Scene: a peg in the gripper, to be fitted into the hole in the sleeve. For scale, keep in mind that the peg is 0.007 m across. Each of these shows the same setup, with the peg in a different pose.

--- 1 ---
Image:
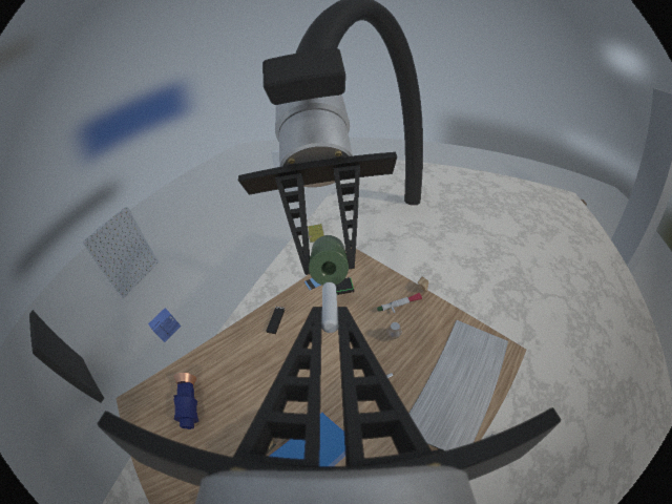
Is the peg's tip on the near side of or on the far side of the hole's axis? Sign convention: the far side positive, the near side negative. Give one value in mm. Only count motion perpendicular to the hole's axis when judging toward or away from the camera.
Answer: 0
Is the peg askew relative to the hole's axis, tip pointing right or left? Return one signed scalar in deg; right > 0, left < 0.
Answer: 0
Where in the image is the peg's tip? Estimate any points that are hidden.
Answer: (329, 287)
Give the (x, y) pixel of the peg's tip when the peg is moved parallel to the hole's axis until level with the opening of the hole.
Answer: (328, 269)
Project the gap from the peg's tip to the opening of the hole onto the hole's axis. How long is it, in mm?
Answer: 22 mm

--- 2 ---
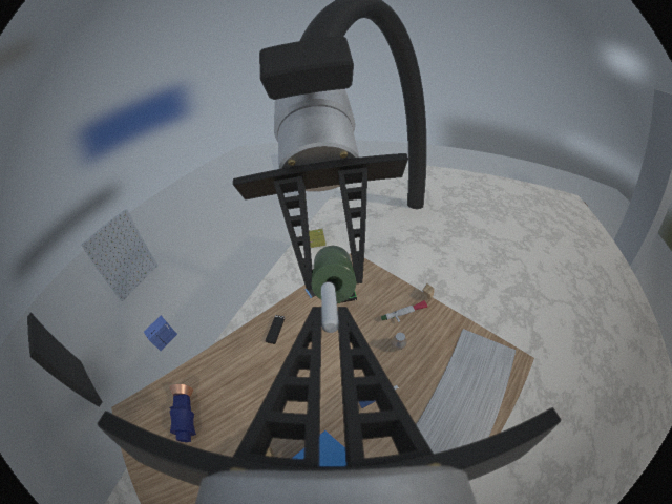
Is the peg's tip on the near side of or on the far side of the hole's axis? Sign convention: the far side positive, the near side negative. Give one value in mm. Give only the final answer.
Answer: -1
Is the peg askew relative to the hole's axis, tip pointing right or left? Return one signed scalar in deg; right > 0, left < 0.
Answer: -1
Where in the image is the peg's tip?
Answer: (328, 287)
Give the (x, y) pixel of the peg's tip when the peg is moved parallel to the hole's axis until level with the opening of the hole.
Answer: (327, 284)
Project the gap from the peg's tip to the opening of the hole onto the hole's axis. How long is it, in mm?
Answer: 3 mm

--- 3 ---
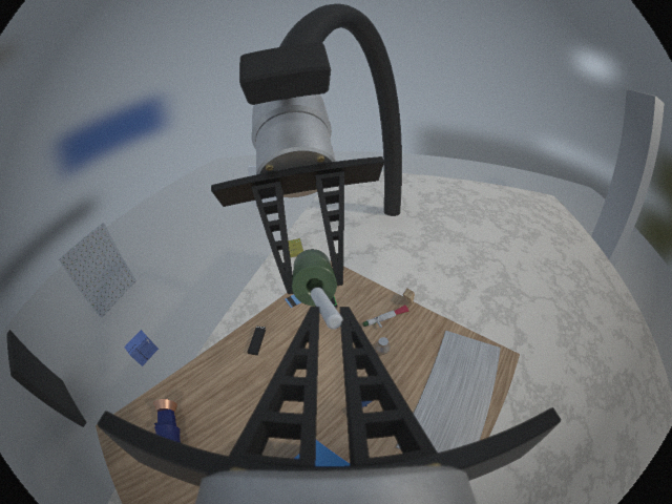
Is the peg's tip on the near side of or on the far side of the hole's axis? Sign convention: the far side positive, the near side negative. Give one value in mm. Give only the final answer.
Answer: 2
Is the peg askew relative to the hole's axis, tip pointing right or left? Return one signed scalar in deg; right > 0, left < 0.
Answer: -10
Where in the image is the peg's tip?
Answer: (316, 293)
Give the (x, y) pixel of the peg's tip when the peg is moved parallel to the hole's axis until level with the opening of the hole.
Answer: (316, 290)
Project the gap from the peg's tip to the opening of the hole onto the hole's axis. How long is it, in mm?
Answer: 3 mm

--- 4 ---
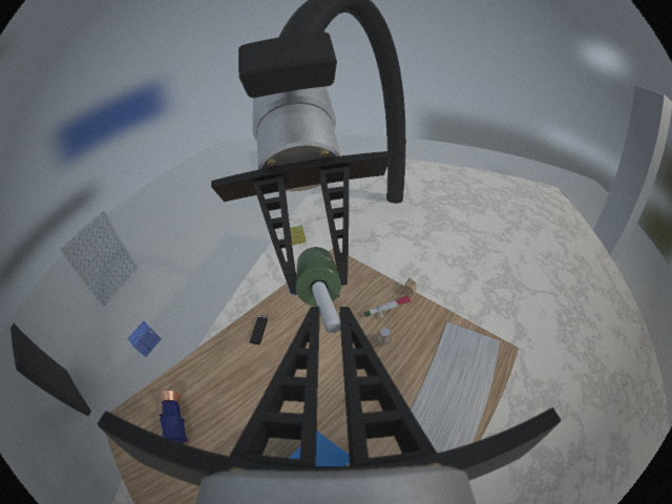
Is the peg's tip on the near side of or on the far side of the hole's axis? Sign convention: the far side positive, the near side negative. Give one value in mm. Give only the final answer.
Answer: -2
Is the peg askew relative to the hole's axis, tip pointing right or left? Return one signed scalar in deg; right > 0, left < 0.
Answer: -7
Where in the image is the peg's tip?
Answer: (318, 286)
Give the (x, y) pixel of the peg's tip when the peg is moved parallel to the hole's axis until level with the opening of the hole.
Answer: (318, 285)
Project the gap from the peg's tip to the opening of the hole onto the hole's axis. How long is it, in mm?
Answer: 1 mm

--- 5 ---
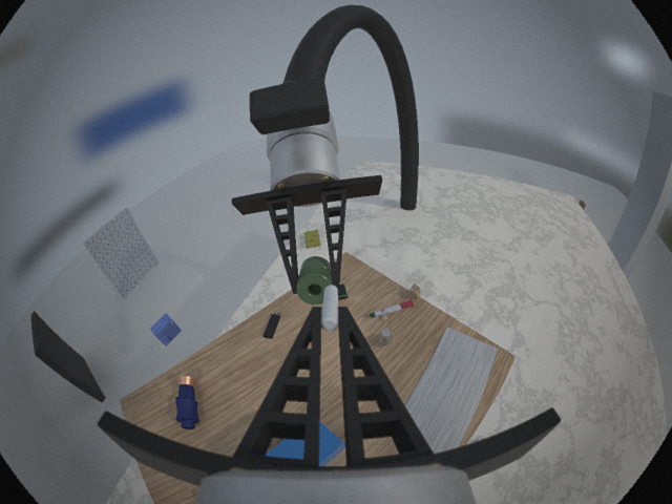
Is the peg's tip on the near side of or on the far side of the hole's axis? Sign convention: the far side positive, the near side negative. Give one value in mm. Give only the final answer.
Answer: -18
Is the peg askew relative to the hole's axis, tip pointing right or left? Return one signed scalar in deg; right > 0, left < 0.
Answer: 3
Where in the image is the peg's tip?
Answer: (331, 290)
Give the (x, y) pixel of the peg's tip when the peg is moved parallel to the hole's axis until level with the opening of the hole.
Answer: (330, 267)
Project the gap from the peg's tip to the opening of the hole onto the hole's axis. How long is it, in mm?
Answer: 29 mm

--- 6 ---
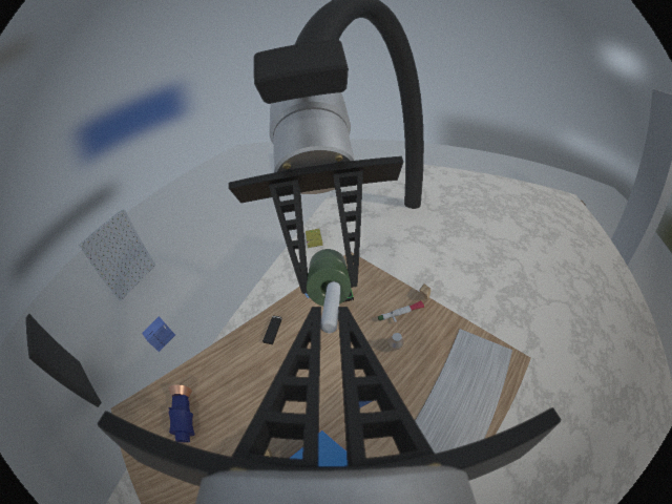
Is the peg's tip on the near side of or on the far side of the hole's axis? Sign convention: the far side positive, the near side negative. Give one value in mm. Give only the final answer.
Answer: -3
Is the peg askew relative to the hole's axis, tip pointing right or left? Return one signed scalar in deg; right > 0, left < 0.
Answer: 6
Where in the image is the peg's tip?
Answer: (333, 286)
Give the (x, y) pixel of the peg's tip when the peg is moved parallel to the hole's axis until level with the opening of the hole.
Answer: (333, 283)
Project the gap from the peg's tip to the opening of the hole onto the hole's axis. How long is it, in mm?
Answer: 4 mm

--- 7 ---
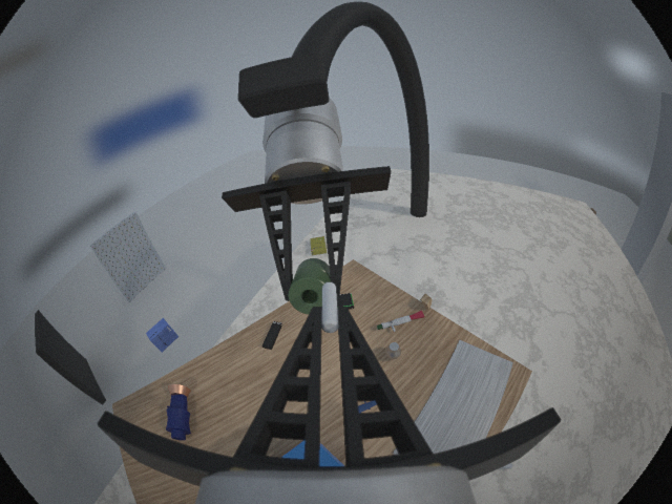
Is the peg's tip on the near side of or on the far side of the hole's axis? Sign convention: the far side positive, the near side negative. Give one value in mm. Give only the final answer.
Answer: -11
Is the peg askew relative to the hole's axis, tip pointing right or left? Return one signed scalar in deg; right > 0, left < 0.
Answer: -3
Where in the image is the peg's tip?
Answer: (329, 287)
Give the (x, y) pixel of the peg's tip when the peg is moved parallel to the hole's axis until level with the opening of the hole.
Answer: (329, 283)
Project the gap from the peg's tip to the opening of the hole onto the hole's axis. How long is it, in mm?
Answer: 4 mm

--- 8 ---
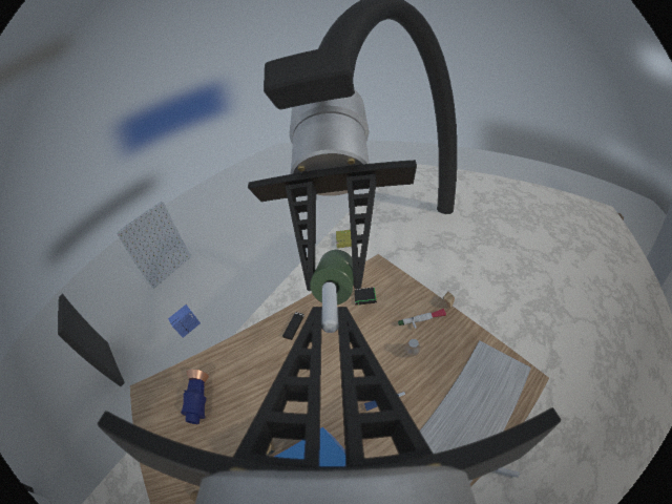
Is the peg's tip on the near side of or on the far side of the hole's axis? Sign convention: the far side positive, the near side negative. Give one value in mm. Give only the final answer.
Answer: -5
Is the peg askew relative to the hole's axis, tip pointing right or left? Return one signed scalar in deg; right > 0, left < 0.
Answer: -9
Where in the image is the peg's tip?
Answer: (329, 287)
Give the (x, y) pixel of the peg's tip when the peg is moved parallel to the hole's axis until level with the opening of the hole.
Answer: (331, 280)
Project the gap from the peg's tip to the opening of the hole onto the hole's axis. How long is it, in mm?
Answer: 8 mm
